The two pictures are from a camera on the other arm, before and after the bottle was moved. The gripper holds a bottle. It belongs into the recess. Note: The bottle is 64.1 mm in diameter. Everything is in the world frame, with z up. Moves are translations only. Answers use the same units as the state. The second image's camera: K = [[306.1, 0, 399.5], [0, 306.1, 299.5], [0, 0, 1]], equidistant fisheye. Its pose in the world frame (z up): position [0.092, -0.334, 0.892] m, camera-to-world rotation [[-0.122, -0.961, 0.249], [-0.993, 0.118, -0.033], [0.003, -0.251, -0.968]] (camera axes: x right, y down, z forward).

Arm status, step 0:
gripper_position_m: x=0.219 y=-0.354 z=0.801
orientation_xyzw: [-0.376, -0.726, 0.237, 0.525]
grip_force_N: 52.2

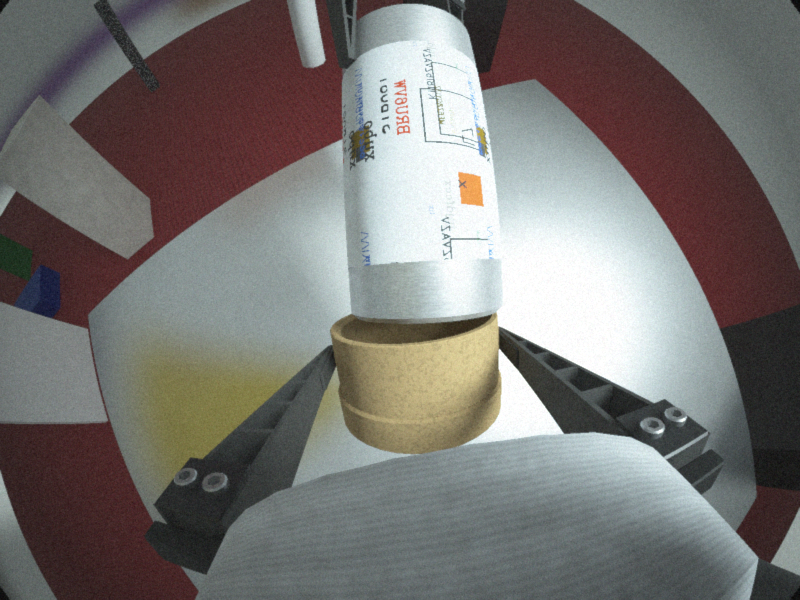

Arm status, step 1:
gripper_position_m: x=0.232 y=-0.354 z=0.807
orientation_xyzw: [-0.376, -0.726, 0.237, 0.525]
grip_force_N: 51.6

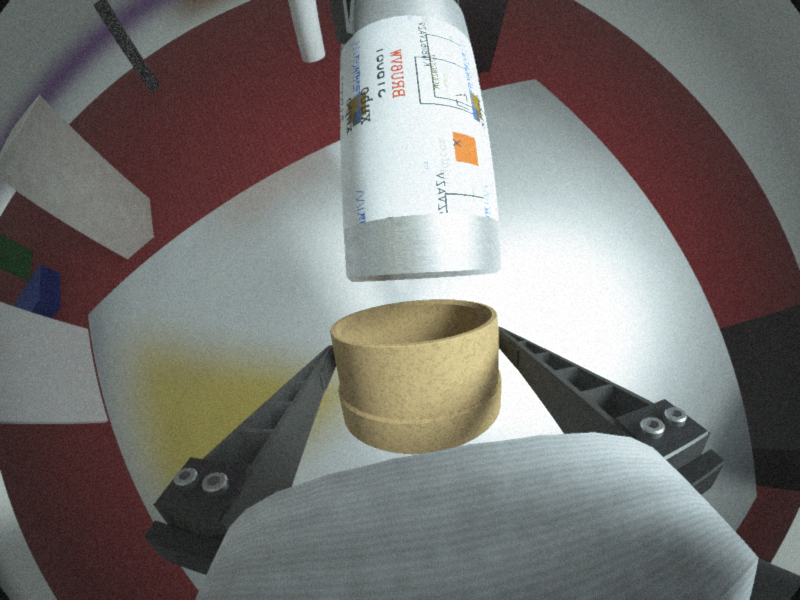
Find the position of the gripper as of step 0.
x=0.219 y=-0.354 z=0.801
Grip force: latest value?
51.6 N
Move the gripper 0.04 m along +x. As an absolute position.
x=0.272 y=-0.354 z=0.807
